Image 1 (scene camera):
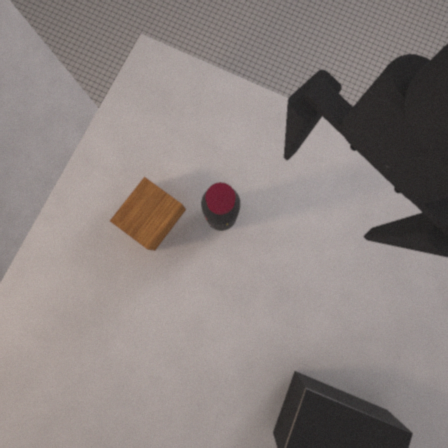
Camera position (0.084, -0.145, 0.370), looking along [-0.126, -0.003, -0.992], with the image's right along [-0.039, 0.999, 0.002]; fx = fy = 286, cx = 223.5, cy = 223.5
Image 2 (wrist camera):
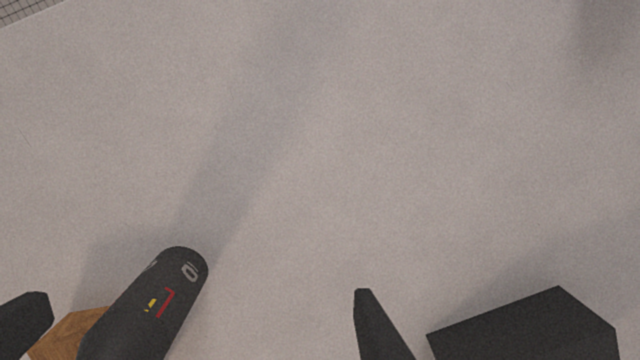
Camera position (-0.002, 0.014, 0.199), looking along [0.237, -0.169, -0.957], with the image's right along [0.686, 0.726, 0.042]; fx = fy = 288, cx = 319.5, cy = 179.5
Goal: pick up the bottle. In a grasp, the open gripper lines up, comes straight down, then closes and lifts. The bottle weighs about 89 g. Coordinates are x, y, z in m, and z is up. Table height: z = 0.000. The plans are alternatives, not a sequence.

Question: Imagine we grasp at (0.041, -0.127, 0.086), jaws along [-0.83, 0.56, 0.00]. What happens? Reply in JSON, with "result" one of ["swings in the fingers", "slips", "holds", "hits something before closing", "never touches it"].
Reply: {"result": "never touches it"}

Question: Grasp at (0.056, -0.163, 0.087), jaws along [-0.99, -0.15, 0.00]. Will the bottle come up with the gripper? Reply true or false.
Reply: false

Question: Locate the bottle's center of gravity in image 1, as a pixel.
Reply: (221, 208)
